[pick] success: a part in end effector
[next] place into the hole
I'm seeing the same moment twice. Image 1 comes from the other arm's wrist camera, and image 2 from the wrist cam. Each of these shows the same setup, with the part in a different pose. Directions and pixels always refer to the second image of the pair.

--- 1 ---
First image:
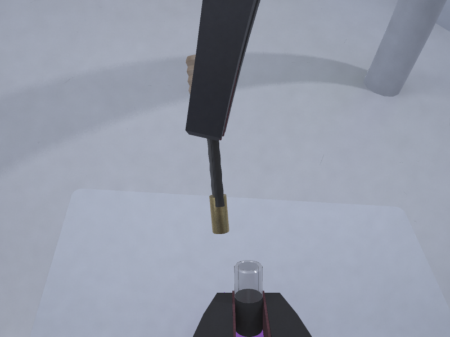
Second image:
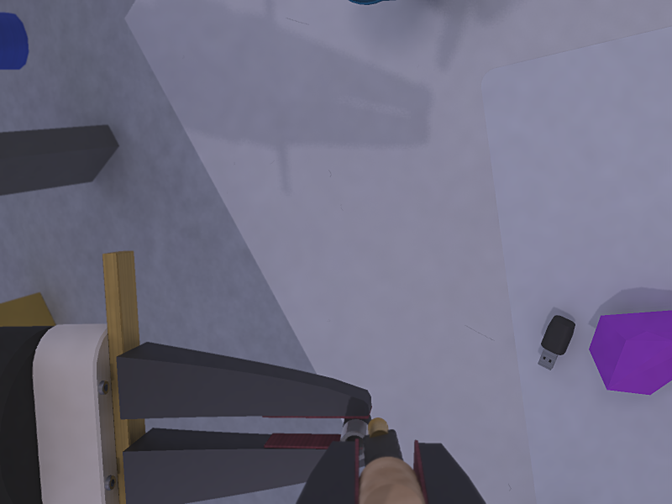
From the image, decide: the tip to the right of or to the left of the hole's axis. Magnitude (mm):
7 mm right
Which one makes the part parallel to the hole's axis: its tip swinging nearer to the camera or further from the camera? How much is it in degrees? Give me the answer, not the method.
4° nearer
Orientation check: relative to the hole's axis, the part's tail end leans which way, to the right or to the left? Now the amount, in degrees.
3° right
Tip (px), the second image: (378, 427)
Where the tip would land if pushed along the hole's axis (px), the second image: (378, 416)

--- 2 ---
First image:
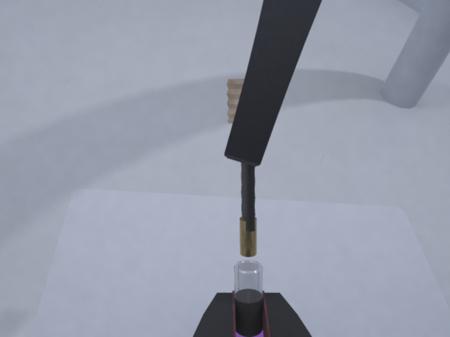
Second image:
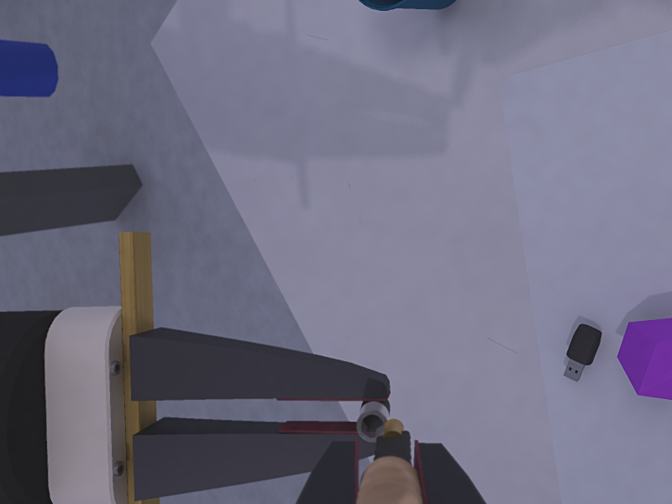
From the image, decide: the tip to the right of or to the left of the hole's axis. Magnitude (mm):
7 mm right
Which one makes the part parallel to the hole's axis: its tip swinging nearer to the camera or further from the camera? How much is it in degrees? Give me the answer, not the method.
0°
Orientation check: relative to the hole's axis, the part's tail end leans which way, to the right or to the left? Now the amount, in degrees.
0°
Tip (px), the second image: (394, 428)
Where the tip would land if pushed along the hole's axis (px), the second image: (394, 427)
